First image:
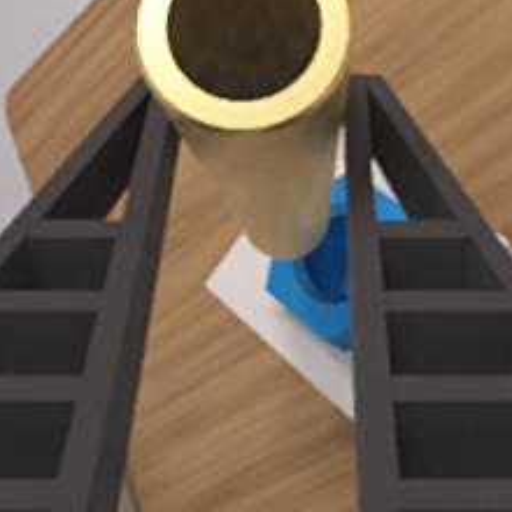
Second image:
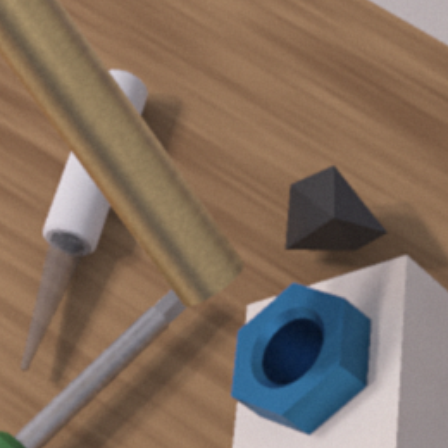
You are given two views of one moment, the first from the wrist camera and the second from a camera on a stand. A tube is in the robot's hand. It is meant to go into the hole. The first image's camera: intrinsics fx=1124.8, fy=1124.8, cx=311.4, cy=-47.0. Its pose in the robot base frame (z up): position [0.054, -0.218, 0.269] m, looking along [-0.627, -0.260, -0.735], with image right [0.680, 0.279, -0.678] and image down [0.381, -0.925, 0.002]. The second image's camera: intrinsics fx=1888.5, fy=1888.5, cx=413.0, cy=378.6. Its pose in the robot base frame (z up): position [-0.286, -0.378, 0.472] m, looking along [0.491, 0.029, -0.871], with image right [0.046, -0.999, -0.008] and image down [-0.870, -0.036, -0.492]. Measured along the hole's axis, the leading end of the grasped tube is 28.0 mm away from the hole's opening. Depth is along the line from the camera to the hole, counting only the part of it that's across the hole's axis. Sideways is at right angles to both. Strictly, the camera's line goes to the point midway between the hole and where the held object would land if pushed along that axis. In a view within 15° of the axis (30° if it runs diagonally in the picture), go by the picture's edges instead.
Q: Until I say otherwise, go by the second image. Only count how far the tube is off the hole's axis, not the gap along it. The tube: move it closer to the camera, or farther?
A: Closer

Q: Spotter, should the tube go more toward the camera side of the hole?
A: Yes

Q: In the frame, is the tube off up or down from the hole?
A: up

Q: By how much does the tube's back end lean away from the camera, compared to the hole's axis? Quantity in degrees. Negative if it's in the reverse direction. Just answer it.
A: +23.7

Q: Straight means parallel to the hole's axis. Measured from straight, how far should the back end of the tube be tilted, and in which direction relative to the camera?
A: 23.7°, toward the camera

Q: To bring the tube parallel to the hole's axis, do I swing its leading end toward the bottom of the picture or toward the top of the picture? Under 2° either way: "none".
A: Up

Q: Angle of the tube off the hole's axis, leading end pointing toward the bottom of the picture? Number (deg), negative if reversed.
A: +16.4

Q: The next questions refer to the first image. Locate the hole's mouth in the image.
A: (337, 252)

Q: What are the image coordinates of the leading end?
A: (284, 214)

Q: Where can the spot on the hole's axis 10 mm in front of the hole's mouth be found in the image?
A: (317, 237)

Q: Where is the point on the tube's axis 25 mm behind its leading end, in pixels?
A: (281, 198)

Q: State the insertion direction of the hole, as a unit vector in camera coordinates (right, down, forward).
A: [0.42, 0.49, 0.76]

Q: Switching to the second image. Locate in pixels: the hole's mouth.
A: (287, 347)

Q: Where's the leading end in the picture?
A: (213, 283)

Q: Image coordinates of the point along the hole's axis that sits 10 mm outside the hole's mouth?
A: (261, 327)

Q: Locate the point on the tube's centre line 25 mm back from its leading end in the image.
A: (148, 192)

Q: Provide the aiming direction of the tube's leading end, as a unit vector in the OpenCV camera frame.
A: [0.53, 0.77, 0.36]

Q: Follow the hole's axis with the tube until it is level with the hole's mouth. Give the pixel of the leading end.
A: (287, 340)

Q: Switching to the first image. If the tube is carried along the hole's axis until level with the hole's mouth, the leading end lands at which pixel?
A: (344, 257)

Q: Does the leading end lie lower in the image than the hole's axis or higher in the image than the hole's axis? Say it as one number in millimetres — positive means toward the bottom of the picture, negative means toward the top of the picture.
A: +1.3

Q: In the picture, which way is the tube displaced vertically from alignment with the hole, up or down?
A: Down

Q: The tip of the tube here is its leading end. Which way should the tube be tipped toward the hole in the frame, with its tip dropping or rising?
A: dropping

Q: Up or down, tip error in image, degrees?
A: Up 14.0°

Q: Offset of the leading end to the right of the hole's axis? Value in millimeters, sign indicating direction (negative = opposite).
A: +1.5
